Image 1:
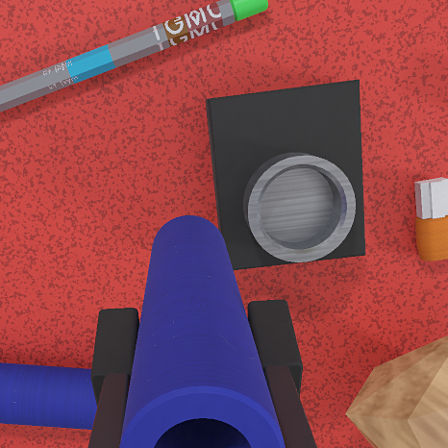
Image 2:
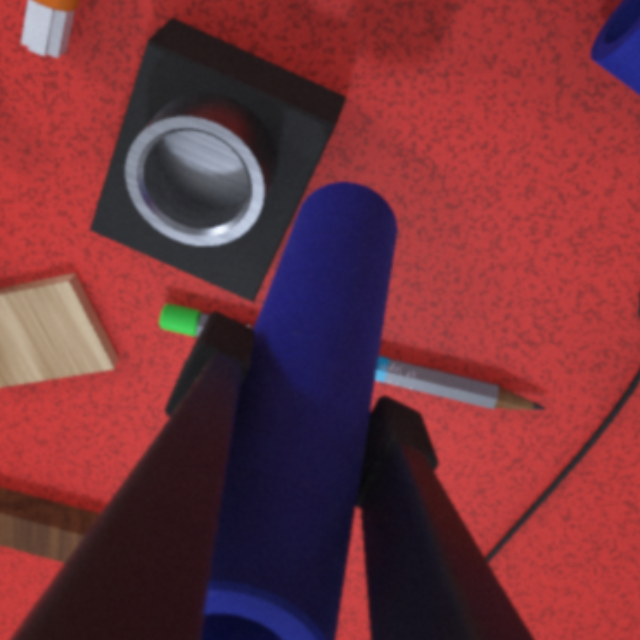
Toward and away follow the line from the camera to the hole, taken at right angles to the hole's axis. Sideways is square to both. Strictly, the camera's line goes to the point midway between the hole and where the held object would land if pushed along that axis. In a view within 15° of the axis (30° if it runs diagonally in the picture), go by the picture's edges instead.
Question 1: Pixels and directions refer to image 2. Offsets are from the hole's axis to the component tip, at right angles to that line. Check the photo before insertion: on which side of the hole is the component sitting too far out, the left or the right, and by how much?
The right, 41.8 mm
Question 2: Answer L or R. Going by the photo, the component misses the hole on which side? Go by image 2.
R
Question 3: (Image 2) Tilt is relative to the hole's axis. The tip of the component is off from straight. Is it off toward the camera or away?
away
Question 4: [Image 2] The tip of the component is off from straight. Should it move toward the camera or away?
toward
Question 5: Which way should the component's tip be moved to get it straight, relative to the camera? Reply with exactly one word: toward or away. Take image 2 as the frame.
toward
